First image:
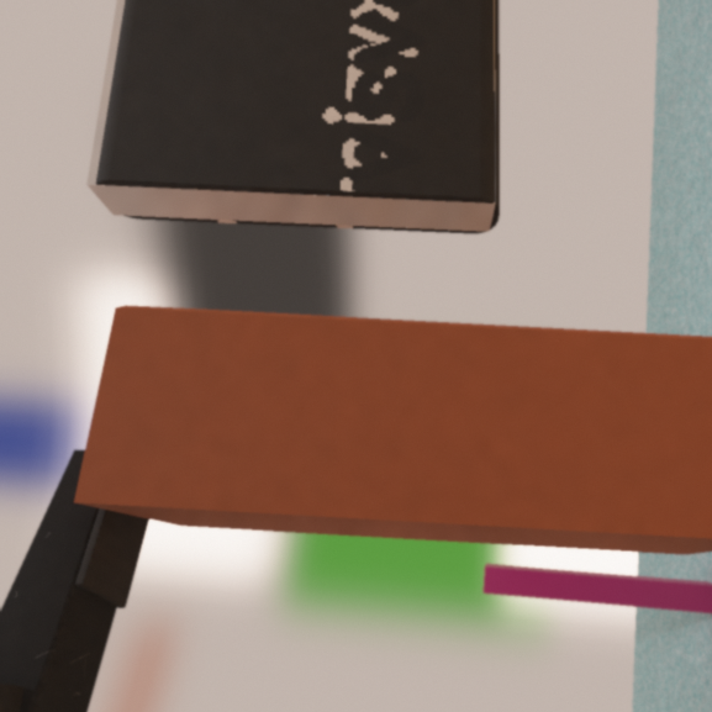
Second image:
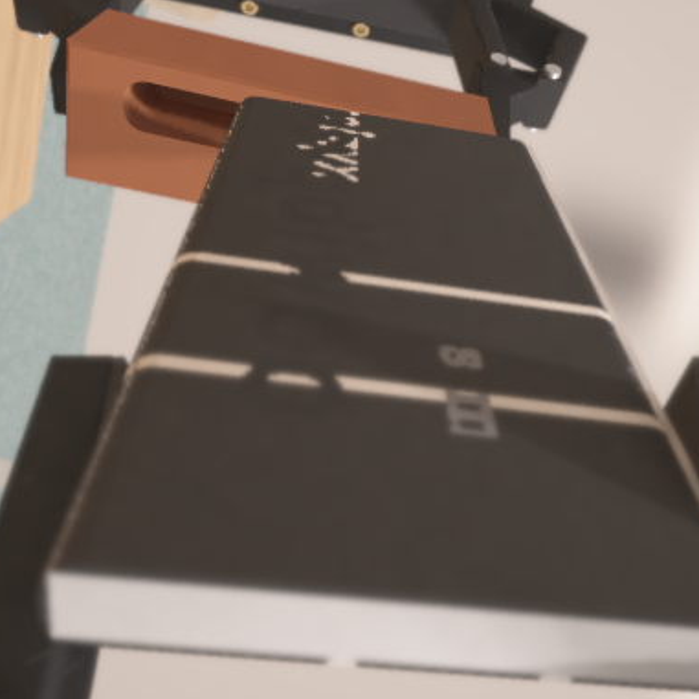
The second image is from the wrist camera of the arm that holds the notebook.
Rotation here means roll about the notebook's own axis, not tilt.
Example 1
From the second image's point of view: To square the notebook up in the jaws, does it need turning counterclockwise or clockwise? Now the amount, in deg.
10° counterclockwise
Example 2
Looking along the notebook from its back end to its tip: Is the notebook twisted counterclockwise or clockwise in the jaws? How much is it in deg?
10° clockwise
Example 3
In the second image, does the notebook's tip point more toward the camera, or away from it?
away
